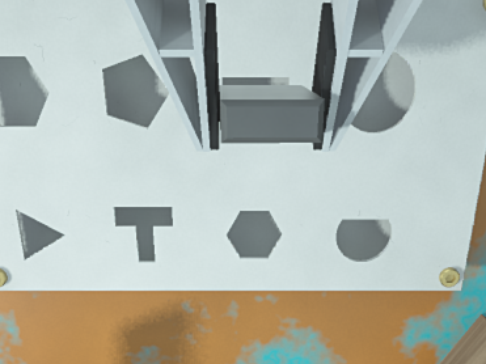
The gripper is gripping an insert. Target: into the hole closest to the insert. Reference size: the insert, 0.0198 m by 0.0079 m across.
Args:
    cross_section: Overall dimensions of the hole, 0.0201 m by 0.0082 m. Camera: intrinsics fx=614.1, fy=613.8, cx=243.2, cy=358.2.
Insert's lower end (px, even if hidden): (259, 102)
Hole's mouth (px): (255, 92)
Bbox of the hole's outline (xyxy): [221, 77, 289, 107]
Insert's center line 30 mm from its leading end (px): (269, 117)
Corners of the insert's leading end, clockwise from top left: (224, 90), (295, 89), (294, 114), (224, 114)
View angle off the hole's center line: 5°
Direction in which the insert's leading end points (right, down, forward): [-0.04, -0.47, 0.88]
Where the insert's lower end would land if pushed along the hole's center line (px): (256, 89)
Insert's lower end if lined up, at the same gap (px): (258, 106)
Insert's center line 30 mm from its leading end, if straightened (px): (263, 117)
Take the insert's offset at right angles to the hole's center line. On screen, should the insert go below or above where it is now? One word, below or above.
below
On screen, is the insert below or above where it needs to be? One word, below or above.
above
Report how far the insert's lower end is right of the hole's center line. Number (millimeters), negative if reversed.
+0.4
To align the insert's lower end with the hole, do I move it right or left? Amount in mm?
Left, 0.4 mm
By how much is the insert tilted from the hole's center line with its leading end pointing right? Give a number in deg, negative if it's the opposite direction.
-2
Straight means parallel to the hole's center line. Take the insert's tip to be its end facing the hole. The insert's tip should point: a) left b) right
b
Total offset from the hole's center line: 1.0 mm
